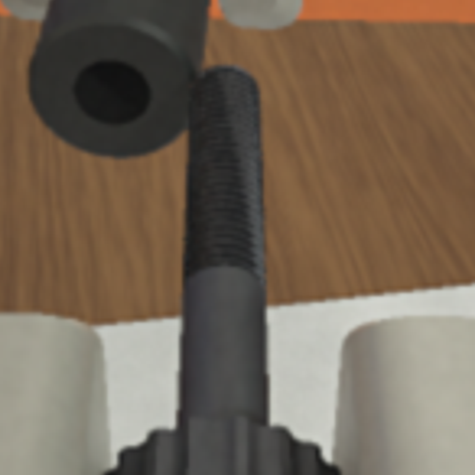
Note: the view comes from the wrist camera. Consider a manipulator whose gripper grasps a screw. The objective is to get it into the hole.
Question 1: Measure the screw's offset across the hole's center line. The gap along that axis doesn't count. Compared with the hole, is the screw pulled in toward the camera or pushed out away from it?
Pulled in

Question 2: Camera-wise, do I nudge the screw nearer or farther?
farther

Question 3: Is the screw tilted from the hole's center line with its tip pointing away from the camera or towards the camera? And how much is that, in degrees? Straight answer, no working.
Towards, 1°

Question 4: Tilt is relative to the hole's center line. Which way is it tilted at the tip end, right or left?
left
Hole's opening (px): (112, 92)
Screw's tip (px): (225, 92)
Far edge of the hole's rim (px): (108, 124)
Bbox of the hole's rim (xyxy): [73, 60, 150, 124]
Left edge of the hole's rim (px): (73, 86)
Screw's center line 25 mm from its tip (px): (223, 449)
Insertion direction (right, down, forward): [0.04, -0.58, 0.81]
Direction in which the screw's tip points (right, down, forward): [0.00, -0.60, 0.80]
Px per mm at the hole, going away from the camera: 14.7

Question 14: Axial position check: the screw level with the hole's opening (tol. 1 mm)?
Yes
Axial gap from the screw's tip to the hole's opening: 0.5 mm
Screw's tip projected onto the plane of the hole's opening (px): (225, 87)
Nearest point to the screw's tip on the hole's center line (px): (111, 97)
